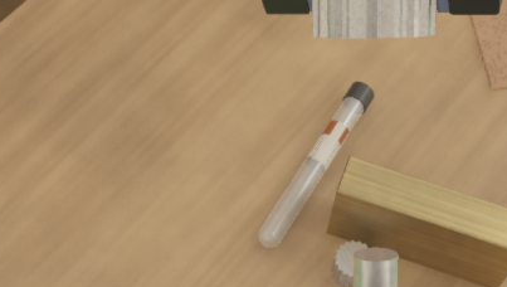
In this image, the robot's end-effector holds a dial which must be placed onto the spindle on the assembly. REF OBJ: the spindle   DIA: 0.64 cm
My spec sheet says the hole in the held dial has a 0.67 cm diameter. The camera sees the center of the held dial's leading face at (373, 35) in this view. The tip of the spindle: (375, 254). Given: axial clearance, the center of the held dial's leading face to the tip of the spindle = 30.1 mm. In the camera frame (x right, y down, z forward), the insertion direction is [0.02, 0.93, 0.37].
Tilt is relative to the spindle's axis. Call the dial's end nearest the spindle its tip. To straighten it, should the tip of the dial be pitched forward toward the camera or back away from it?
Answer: The tip should be pitched back away from the camera.

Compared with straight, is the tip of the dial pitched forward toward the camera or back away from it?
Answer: The tip is pitched forward toward the camera.

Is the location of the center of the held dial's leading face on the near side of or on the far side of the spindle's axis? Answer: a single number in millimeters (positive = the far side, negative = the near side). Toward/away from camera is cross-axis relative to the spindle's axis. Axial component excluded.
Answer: -1.8

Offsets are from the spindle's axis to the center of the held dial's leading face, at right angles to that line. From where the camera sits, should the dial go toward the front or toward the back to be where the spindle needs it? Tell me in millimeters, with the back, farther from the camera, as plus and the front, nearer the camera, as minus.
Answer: +1.8 mm

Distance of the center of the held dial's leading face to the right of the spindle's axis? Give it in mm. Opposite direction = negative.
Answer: -0.5

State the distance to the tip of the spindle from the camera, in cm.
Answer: 11.9 cm

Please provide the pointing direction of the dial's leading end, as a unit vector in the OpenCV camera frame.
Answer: [0.02, 0.94, 0.34]

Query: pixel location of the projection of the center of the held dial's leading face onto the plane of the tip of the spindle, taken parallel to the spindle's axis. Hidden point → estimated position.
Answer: (371, 258)

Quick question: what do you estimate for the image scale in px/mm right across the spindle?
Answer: 7.0
